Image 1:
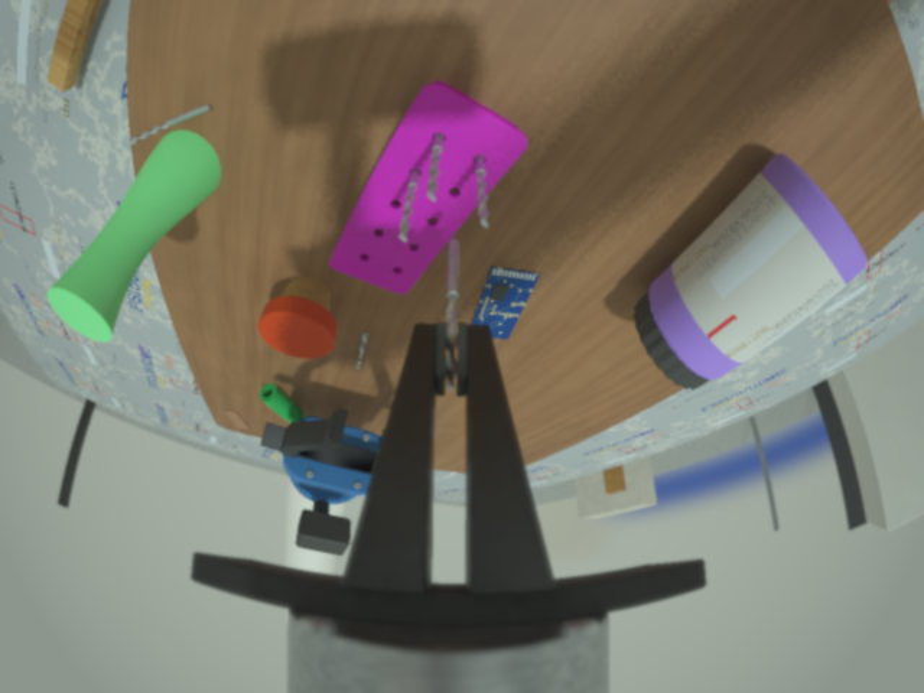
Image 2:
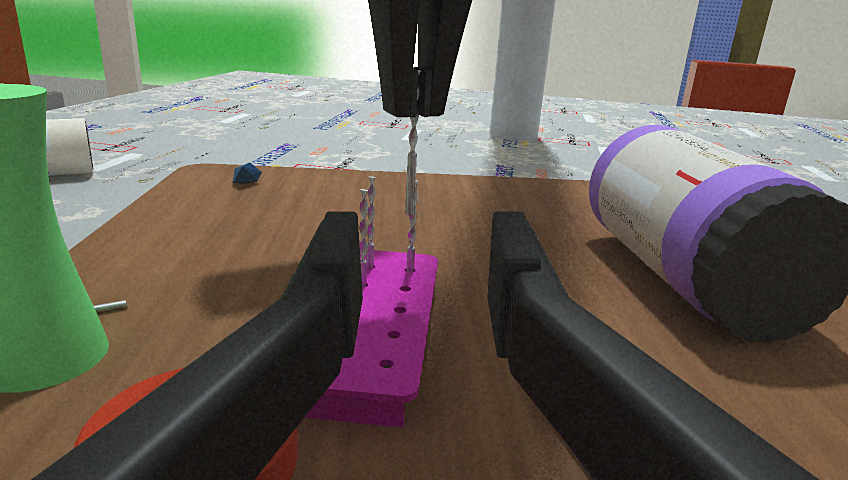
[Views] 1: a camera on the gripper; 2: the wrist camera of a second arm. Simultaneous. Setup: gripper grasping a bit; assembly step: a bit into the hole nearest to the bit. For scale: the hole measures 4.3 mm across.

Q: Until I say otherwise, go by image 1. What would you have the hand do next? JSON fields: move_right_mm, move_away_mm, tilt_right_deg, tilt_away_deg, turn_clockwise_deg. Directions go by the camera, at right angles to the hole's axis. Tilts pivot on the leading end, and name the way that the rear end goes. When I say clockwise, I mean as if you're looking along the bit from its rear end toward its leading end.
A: {"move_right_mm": -0.2, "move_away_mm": 0.3, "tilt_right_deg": 0, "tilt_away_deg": 0, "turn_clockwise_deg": 0}
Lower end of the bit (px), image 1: [453, 242]
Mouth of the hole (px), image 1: [454, 192]
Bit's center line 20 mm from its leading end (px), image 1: [452, 291]
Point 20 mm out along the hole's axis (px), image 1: [453, 225]
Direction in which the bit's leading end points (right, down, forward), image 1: [0.00, -0.84, 0.55]
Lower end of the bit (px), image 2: [409, 214]
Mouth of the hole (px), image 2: [405, 288]
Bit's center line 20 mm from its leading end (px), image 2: [412, 158]
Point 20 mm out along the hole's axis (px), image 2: [407, 238]
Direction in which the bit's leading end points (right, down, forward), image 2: [-0.06, 0.92, 0.38]
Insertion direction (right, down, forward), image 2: [-0.06, 0.92, 0.38]
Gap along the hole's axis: 28.9 mm
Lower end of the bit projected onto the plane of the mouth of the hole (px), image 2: [405, 288]
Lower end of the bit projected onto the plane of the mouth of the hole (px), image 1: [455, 191]
